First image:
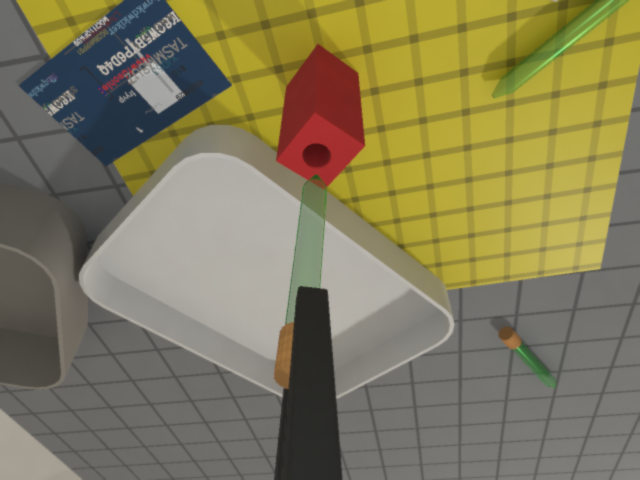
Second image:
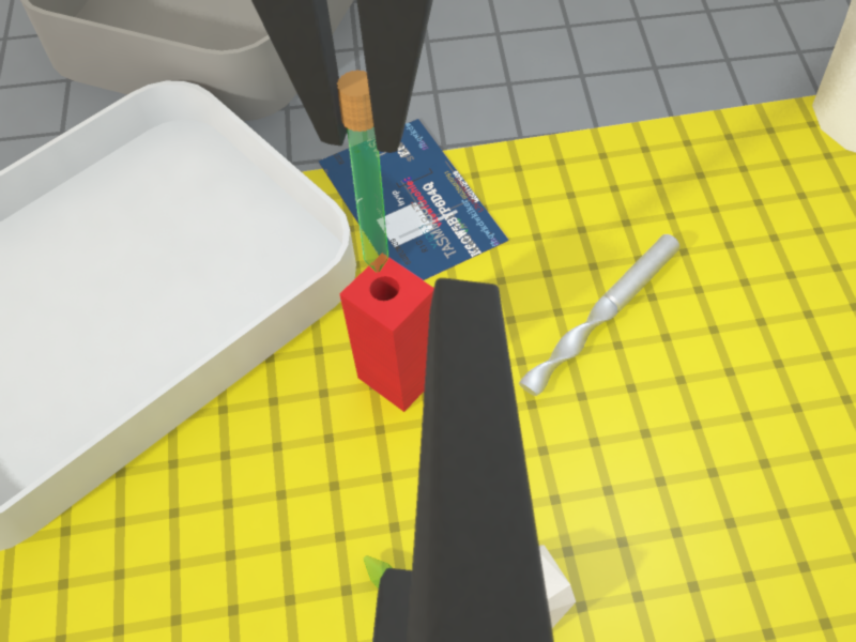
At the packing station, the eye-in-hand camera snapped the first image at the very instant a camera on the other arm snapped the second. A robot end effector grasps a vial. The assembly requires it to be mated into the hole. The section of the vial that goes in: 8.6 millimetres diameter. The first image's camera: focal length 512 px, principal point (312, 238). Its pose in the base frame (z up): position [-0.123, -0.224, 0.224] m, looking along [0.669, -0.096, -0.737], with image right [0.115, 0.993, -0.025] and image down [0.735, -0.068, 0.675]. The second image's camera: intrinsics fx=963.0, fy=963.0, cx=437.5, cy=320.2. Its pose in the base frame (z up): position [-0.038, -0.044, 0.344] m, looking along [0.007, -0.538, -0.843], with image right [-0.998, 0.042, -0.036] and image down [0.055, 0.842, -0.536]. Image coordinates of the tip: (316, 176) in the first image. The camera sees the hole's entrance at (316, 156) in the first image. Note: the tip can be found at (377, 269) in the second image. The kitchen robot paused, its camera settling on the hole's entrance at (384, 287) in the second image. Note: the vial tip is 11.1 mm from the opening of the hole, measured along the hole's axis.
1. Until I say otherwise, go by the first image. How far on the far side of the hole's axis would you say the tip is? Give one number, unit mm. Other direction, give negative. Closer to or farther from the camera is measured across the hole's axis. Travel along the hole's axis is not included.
1

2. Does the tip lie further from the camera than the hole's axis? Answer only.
Yes

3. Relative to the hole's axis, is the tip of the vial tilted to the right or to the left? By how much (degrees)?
2° right

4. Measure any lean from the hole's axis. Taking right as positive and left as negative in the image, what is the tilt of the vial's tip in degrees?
2°
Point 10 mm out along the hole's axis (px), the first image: (315, 171)
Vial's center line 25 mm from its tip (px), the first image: (311, 220)
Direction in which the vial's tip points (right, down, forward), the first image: [0.06, -0.66, 0.75]
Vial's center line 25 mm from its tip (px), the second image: (372, 223)
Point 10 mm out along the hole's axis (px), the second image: (382, 271)
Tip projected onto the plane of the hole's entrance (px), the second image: (380, 288)
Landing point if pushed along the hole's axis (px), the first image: (316, 159)
